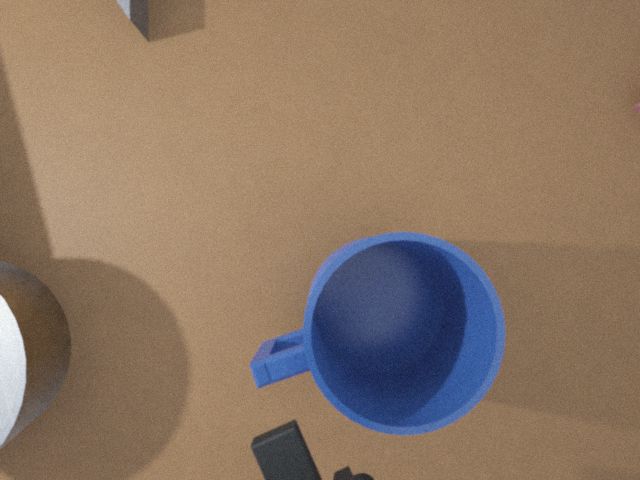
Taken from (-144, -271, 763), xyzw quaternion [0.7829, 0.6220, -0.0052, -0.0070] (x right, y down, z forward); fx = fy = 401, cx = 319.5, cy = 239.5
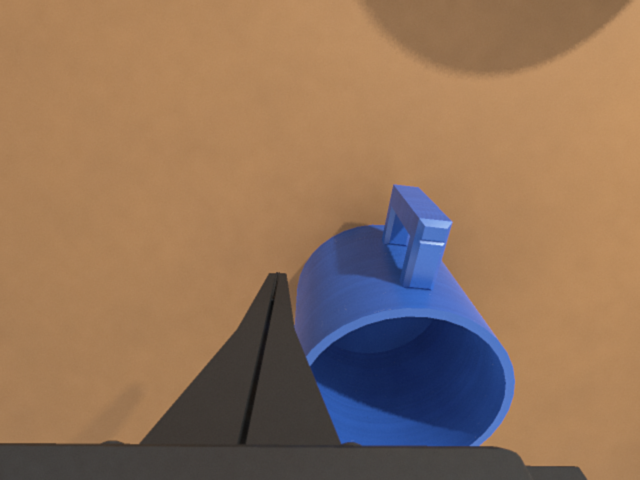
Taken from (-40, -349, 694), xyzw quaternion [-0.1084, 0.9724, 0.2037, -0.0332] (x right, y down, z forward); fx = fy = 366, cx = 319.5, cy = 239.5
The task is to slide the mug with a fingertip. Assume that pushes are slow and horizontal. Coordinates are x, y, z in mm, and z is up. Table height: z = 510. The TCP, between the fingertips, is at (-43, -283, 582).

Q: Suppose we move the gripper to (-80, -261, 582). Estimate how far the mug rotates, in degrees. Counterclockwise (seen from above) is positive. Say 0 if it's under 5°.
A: 0

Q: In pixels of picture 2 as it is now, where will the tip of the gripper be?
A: (363, 347)

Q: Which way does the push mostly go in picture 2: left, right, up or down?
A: right

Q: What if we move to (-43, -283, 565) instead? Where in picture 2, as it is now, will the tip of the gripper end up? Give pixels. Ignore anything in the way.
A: (281, 259)

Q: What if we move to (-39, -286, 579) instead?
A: (271, 267)
